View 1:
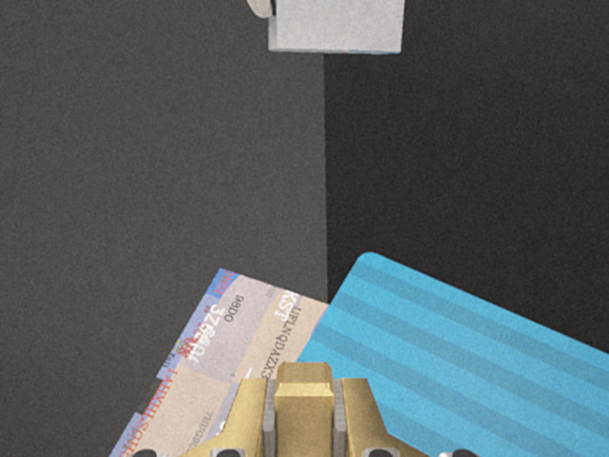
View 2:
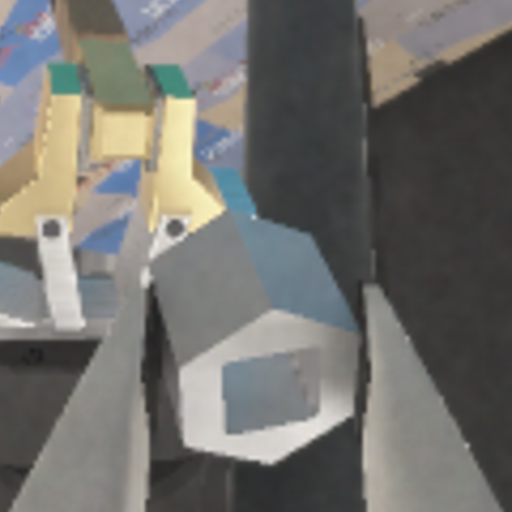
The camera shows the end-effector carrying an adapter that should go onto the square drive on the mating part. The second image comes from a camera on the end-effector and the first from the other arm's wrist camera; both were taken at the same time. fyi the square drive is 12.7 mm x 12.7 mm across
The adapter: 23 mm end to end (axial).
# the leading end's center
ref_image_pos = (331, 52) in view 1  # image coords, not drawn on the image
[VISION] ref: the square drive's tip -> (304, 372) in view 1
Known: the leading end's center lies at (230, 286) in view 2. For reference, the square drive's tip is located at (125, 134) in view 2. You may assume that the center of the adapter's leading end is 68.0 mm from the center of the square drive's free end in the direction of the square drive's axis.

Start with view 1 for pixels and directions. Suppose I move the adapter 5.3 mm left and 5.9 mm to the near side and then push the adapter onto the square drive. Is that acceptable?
Not yet. Tilt the adapter's rear end 5.0° to the far side, pivoting on its leading end. Roll it 10.0° clockwise, as seen from its rear end. Then make that move, and slide it straight on.
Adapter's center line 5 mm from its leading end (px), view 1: (332, 25)
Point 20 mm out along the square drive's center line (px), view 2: (139, 177)
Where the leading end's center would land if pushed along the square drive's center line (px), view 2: (153, 109)
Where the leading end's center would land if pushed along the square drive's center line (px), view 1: (327, 359)

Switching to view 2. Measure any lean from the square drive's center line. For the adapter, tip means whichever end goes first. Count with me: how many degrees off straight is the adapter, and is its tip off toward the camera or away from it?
5.1 degrees, toward the camera.

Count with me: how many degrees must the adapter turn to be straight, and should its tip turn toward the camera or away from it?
5.1 degrees, away from the camera.
